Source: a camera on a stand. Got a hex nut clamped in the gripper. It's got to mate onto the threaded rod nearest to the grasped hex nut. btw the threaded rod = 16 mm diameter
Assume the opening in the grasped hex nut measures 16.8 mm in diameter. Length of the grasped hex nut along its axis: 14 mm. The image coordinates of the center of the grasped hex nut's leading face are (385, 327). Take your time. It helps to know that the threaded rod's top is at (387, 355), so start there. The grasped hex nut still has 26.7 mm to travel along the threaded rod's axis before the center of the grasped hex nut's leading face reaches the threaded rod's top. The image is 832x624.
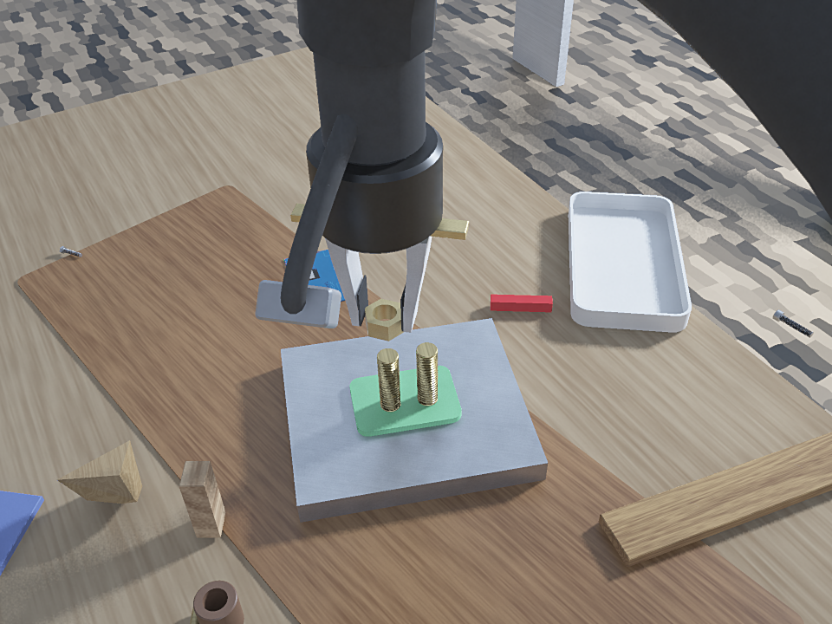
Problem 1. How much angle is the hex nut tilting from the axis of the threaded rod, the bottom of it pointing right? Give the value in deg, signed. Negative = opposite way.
-0.6
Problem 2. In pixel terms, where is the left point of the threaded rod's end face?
(377, 355)
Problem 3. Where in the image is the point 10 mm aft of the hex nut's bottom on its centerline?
(384, 316)
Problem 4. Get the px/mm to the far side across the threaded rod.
1.0
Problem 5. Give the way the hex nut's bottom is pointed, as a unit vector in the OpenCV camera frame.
[0.01, 0.74, 0.67]
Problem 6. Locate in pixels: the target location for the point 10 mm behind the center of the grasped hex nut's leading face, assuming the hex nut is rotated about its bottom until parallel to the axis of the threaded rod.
(384, 316)
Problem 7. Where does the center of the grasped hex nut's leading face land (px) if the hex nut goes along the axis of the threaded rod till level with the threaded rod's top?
(386, 354)
